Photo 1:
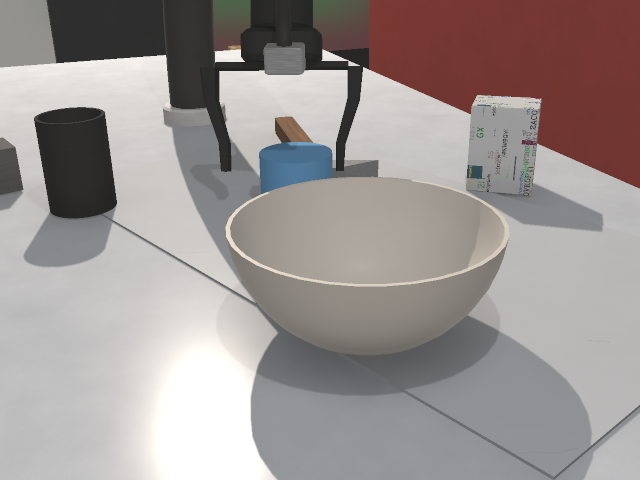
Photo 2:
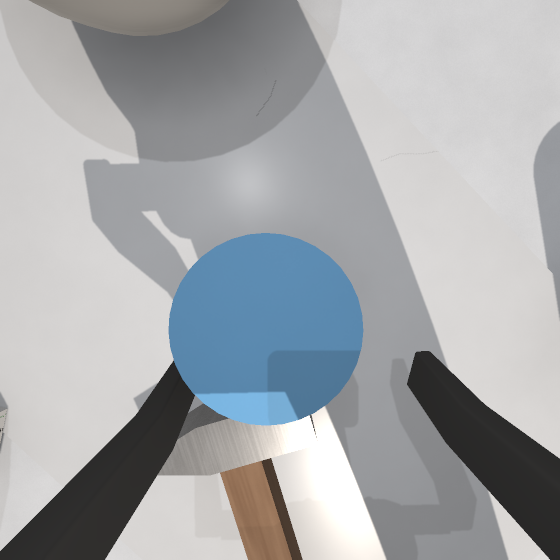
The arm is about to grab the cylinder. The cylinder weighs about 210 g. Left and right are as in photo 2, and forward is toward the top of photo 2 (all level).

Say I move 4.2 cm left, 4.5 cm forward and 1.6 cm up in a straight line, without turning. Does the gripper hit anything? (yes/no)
yes
